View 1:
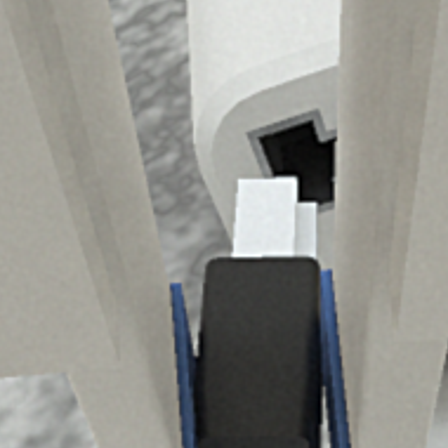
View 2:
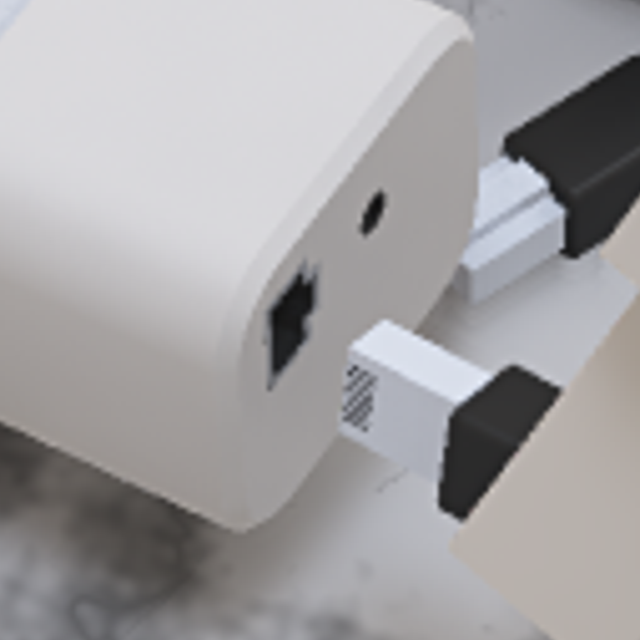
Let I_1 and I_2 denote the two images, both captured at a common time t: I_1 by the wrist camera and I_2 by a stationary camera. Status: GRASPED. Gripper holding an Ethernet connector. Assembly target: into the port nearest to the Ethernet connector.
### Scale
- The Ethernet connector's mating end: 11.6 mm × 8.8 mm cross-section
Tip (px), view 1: [270, 220]
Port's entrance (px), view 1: [299, 168]
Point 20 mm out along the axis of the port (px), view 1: [313, 274]
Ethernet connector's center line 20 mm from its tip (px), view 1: [264, 335]
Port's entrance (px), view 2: [288, 325]
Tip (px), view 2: [360, 374]
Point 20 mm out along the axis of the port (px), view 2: [446, 396]
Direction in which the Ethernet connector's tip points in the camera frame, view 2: [-0.79, -0.43, 0.43]
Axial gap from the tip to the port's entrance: 0.0115 m
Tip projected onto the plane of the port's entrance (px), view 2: [269, 333]
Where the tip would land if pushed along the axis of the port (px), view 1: [264, 161]

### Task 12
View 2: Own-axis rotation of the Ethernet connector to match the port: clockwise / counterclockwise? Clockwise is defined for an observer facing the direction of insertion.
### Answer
Counterclockwise

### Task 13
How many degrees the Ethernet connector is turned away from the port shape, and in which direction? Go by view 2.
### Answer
15.2° clockwise

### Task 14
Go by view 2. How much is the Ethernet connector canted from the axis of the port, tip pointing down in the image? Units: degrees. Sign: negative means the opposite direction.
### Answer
-3.3

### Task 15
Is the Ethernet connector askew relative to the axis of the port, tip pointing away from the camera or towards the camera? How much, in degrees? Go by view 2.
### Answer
4.5 degrees away

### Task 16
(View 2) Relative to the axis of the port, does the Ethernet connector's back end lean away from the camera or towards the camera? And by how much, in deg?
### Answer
4.5 degrees towards

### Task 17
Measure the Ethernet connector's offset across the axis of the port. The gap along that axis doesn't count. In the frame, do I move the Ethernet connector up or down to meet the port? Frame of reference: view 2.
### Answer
up

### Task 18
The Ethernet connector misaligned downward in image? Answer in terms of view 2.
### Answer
Yes

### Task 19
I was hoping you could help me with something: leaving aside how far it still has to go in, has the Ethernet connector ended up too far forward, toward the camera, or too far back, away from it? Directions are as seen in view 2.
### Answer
forward

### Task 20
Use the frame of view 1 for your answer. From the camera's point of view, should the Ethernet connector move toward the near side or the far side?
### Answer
Toward the far side.

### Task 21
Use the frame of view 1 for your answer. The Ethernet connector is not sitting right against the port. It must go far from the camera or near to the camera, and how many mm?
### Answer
Far from the camera, by 1.6 mm.
